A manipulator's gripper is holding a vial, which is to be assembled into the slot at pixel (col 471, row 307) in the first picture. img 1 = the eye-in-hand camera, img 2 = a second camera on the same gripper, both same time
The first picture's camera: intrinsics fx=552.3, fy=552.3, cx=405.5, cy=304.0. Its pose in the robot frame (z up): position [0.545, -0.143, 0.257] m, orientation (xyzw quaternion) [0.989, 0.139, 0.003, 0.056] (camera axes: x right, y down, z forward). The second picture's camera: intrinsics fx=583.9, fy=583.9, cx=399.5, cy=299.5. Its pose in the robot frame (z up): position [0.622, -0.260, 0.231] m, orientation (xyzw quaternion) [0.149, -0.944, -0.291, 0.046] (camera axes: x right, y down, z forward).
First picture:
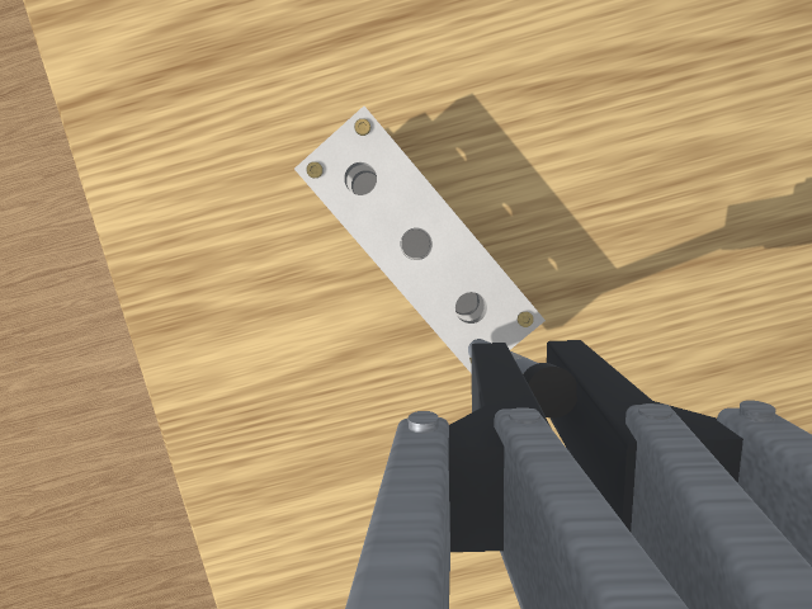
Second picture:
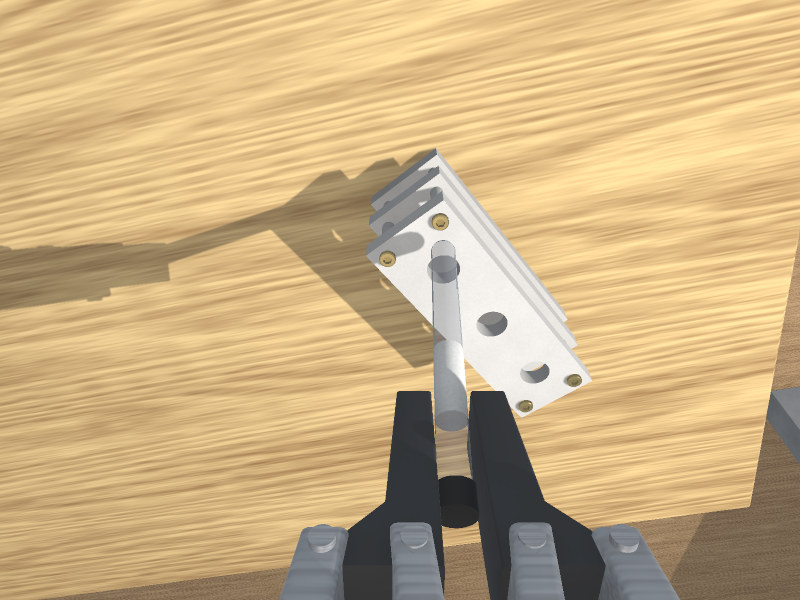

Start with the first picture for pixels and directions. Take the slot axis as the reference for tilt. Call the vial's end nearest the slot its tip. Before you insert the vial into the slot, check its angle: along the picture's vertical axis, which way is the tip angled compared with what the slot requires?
Down
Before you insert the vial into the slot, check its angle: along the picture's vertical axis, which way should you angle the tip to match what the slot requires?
Up
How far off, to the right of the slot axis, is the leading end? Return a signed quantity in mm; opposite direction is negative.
1.9
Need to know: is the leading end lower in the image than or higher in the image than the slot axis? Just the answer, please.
lower
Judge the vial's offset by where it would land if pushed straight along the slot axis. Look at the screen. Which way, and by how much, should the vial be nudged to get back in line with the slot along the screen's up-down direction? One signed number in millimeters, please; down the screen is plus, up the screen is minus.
-14.1 mm
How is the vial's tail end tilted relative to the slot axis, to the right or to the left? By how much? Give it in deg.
1° right
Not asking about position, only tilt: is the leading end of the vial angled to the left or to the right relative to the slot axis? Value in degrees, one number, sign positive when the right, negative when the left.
-1
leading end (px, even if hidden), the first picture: (478, 349)
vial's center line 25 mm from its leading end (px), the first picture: (490, 356)
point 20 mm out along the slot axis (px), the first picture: (477, 314)
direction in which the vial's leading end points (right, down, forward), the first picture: [-0.01, 0.00, 1.00]
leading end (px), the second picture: (443, 249)
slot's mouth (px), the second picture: (443, 269)
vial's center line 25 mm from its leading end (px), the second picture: (445, 297)
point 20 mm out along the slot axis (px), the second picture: (447, 300)
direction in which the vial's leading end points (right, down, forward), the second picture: [0.03, -0.65, 0.76]
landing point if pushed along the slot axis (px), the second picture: (441, 234)
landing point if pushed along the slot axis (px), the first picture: (475, 344)
